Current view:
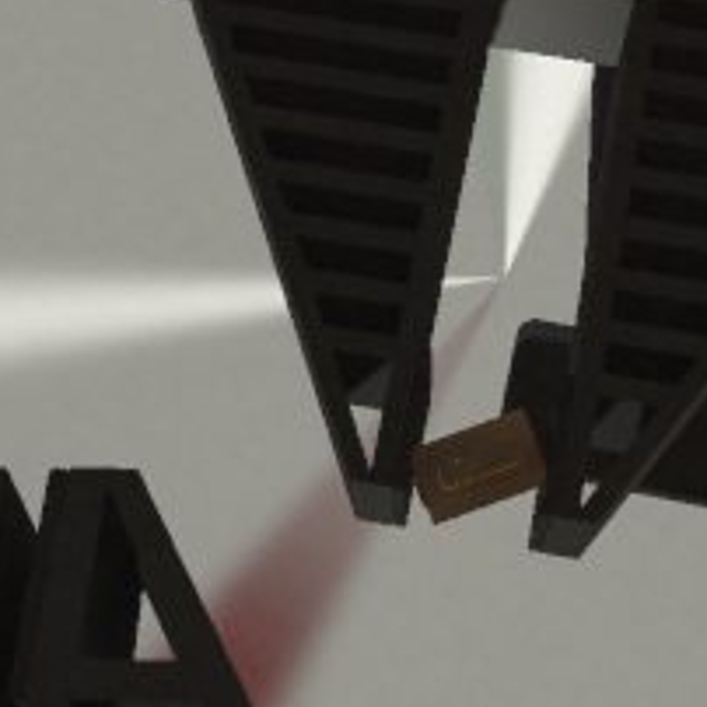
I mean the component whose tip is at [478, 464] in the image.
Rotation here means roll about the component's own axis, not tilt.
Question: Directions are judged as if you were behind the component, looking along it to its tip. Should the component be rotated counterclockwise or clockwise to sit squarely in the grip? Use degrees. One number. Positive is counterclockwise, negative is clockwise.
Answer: 30
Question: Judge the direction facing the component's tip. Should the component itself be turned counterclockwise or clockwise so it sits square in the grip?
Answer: clockwise
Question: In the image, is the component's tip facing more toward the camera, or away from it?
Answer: toward
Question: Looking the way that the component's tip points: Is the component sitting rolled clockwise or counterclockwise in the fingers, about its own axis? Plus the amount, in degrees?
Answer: 30° clockwise
